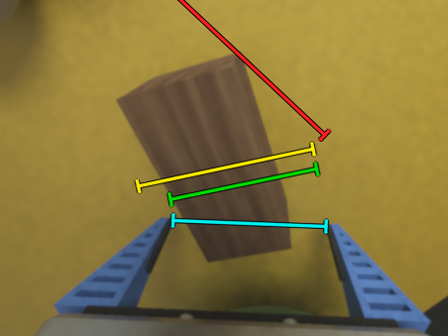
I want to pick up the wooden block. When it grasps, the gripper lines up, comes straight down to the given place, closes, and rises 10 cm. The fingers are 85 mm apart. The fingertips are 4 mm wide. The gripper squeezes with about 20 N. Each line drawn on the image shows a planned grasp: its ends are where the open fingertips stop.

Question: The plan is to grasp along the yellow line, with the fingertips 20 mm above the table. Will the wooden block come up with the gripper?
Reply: Yes
